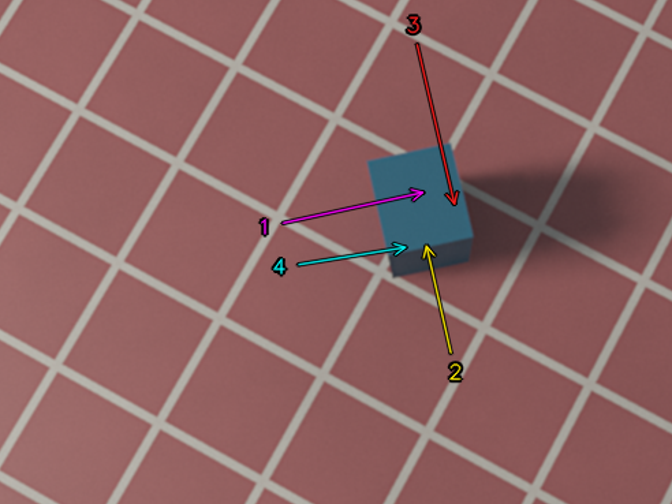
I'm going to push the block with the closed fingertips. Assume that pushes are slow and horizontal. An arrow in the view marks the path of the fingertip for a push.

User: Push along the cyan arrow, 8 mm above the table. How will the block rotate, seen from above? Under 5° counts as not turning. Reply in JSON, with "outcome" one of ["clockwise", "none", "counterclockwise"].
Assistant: {"outcome": "counterclockwise"}
